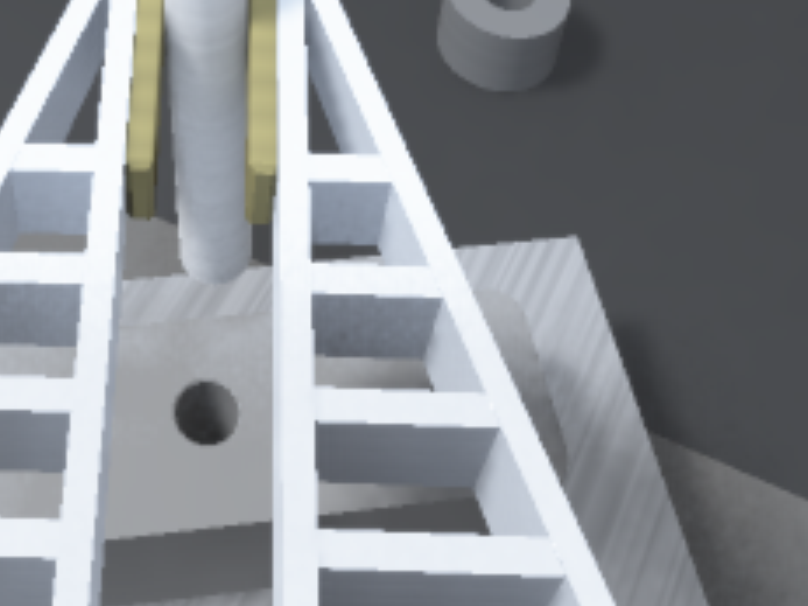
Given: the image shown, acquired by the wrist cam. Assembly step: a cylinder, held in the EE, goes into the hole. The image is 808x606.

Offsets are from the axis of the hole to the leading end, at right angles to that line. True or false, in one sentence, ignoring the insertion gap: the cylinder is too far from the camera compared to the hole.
False, it is not too far from the camera.

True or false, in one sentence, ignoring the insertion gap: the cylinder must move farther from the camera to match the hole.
True, it must move farther from the camera.

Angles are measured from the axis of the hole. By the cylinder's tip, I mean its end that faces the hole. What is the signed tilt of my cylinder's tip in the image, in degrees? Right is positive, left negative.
3°

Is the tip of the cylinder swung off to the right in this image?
Yes.
